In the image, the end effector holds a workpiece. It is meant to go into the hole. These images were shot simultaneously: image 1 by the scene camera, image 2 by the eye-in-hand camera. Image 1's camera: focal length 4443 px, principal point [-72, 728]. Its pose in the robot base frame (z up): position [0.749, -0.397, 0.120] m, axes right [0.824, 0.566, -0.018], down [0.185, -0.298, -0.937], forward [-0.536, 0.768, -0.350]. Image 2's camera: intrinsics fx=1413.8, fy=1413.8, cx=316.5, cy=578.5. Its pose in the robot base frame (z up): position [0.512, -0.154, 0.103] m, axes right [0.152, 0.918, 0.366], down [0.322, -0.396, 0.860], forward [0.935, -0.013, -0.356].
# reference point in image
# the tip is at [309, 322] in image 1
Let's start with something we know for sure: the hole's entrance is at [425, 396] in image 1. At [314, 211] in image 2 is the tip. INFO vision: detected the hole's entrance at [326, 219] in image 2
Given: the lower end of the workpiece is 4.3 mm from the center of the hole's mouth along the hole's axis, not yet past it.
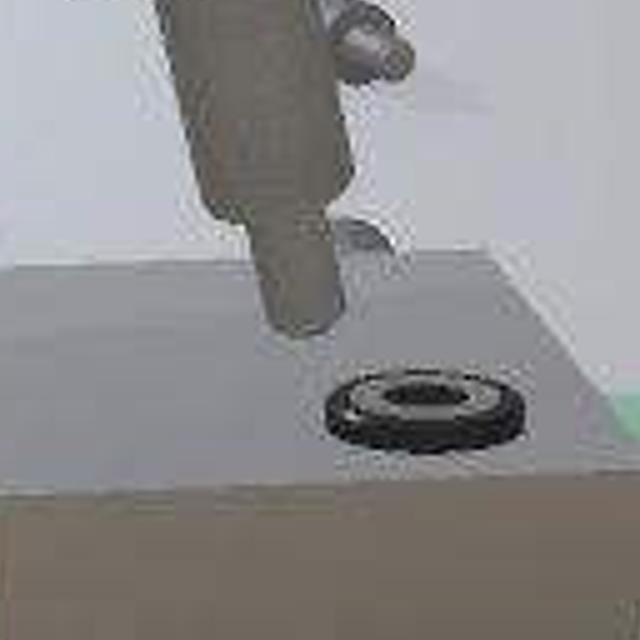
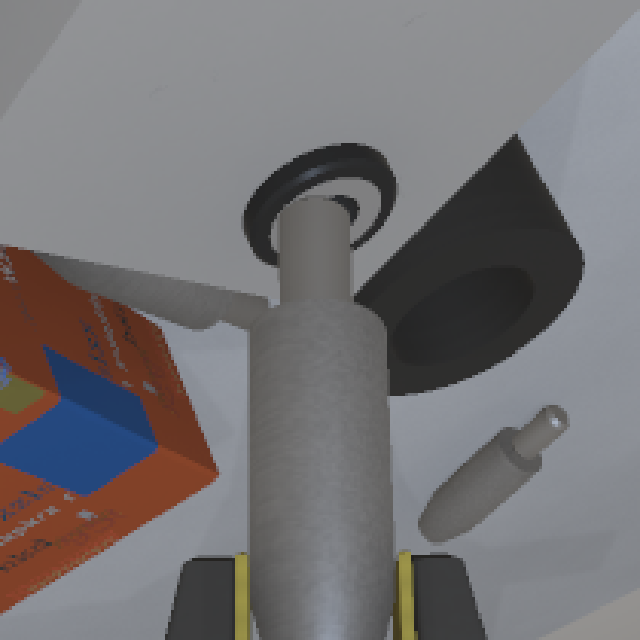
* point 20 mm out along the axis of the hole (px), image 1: [431, 101]
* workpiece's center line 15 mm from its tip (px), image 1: [265, 131]
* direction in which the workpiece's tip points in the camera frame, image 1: [0.24, 0.78, 0.58]
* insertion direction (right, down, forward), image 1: [0.02, 0.94, 0.35]
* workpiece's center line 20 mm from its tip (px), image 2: [319, 444]
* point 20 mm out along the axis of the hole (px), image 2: [419, 415]
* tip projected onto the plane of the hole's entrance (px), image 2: [294, 168]
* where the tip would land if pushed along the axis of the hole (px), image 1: [308, 384]
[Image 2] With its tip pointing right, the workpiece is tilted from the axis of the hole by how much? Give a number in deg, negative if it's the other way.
20
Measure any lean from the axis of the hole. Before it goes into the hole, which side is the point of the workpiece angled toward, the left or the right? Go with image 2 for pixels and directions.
It's angled toward the right.
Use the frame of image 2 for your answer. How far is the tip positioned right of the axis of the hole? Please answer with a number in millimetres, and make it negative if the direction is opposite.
-1
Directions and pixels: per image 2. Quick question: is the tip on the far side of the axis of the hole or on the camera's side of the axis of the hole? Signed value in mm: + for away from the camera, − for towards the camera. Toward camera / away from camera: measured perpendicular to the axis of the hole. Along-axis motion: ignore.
-8
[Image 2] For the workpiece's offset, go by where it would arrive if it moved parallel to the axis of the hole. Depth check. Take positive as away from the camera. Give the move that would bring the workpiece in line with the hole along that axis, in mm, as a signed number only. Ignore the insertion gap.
+8
